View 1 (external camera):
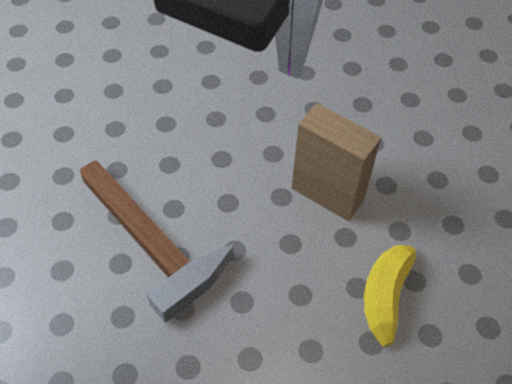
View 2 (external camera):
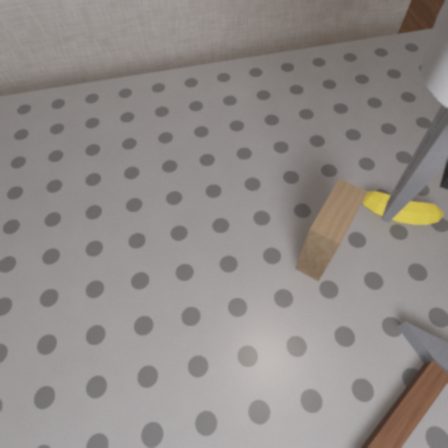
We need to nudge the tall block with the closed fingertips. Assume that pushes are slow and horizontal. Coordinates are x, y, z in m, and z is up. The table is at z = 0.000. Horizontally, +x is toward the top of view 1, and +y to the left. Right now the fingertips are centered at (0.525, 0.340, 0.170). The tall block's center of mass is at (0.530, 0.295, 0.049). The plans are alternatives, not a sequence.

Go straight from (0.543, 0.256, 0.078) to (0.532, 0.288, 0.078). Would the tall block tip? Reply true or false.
true

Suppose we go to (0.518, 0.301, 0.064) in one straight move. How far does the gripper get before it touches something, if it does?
About 0.083 m

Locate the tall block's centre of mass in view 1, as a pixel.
(333, 164)

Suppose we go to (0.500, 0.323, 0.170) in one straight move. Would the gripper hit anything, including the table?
No.

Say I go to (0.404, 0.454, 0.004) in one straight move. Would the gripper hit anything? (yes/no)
yes
